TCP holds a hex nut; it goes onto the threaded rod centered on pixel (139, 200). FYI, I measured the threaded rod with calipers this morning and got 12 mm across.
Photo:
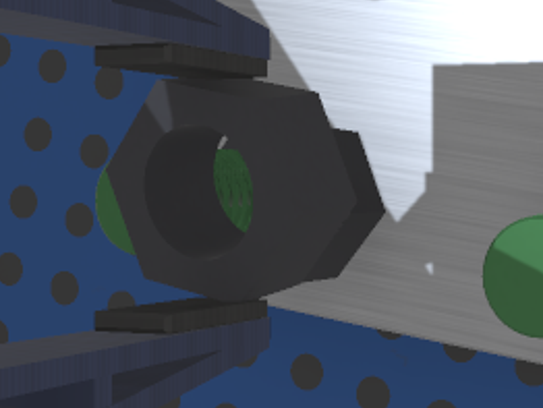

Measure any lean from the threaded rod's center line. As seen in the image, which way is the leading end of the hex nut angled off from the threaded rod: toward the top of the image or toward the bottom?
top
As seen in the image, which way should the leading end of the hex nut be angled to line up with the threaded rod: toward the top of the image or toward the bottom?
bottom
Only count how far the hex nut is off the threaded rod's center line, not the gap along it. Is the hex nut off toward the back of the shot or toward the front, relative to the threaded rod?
Toward the front
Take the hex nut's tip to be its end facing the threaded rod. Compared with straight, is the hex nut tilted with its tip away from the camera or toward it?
It's tilted with its tip toward the camera.
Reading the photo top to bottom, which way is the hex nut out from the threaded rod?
Toward the top
